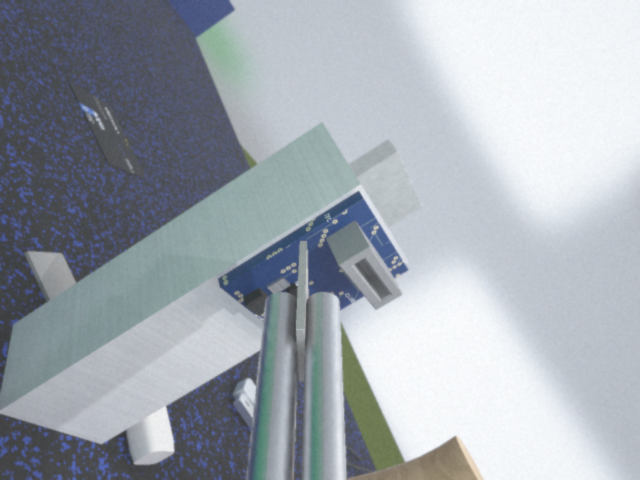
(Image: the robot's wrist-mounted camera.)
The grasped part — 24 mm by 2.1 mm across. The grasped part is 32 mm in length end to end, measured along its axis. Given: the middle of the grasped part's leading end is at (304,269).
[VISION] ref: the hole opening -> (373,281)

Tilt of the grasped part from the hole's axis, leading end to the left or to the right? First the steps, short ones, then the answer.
Leading end at (304,269)
30 mm back along its center line: (301,350)
If it were straight, that would be at (335,347)
The difference has a component of 31.3 px to the left
At about 3.76 px/mm, that's 31.3 / 3.76 = 8.3 mm
Its back end leans asin(8.3 / 30) = 16° that way, so its leading end points to the right
=> right
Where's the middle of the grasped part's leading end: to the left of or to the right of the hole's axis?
left
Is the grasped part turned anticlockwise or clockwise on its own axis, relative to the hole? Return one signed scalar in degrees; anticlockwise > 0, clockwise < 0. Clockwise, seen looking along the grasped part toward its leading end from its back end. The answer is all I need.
-28
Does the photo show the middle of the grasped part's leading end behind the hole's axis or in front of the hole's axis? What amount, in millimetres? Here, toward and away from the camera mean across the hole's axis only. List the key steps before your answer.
Leading end at (304,269), hole at (373,281)
Gap along the axis ≈ 2.4 mm
Pushed straight in, it lands at (302,263)
Its miss has a component of 45.9 px toward the viewer
Scale that way ≈ 1.89 px/mm
Offset = 45.9 / 1.89 = 24.3 mm
=> 24.3 mm in front
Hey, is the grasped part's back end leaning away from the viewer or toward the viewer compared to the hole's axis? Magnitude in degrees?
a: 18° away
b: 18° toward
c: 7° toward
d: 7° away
c
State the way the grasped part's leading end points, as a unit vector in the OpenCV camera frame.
[0.00, -0.68, 0.74]
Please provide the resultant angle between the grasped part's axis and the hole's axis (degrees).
17
